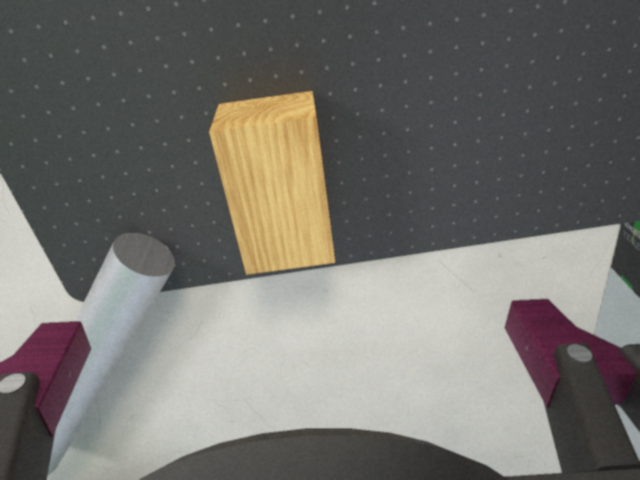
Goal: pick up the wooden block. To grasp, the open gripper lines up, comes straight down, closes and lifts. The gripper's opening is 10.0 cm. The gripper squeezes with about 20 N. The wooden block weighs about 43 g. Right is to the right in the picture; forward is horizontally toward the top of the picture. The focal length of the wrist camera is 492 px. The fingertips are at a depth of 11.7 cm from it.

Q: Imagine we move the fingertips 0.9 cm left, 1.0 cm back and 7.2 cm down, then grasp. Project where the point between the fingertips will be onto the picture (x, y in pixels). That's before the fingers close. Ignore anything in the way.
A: [272, 211]

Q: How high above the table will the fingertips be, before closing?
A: 3.8 cm

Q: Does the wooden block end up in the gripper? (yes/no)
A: no

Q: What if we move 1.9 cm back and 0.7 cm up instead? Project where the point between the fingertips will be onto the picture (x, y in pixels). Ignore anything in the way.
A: [303, 401]

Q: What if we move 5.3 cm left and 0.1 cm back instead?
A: [75, 338]

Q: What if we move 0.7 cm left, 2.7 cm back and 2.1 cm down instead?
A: [279, 343]

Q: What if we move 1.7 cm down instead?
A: [299, 281]

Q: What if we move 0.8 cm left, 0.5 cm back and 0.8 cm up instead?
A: [268, 367]

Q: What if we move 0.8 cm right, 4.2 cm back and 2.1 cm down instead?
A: [325, 373]

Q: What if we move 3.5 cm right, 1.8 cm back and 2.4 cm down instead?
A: [415, 310]
